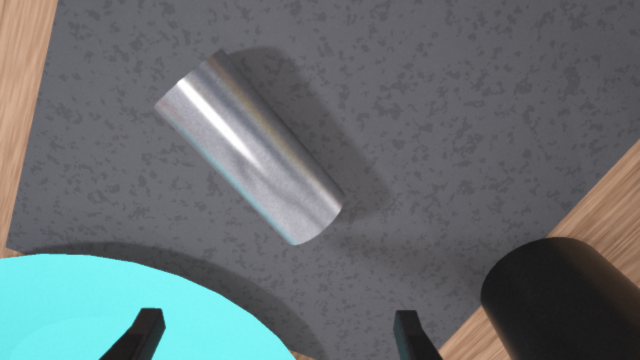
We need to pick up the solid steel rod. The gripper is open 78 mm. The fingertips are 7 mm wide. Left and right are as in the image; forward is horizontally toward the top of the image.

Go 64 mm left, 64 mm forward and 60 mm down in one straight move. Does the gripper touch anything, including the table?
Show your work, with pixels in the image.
Path of the gripper's tip: (280, 318) to (128, 92)
Height above the table: 69 mm to 10 mm
After 66 mm, a finger hits the solid steel rod at (285, 184).
Answer: Yes.
